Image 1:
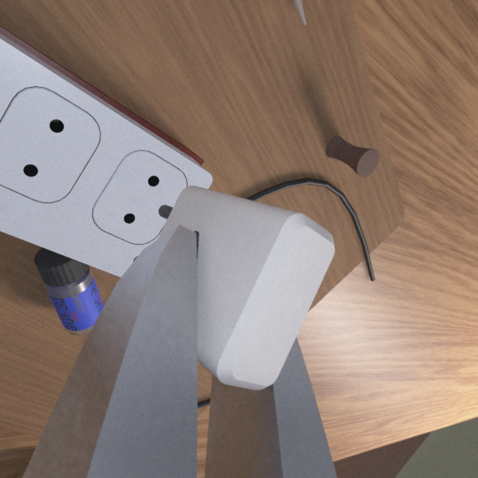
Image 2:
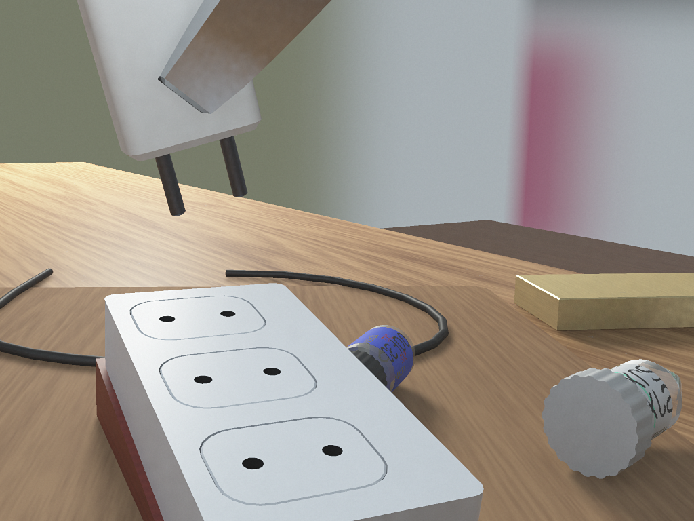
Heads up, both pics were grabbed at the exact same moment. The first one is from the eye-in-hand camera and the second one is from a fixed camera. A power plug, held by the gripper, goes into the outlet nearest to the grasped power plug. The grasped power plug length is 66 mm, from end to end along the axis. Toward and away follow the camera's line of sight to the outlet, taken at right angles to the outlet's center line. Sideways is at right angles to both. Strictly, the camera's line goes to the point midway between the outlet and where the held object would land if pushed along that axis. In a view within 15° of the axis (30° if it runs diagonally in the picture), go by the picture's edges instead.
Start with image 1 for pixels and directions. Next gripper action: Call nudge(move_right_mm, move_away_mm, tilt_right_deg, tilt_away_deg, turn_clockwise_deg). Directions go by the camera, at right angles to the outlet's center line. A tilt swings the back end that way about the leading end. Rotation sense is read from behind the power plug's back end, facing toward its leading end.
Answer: nudge(3.5, 3.4, -15, 4, 0)
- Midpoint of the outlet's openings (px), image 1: [141, 199]
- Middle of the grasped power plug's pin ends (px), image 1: [151, 235]
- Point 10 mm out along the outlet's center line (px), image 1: [146, 209]
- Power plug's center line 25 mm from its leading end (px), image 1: [188, 255]
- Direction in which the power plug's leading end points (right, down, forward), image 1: [-0.59, -0.23, 0.77]
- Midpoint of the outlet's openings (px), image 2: [198, 316]
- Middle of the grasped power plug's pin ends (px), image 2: [210, 204]
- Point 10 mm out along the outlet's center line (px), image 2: [199, 285]
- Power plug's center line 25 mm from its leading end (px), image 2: [188, 120]
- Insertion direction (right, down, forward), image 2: [-0.09, 0.95, 0.32]
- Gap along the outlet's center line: 36.8 mm
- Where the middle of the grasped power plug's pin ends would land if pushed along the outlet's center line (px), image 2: [205, 321]
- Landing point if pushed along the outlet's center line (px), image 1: [130, 197]
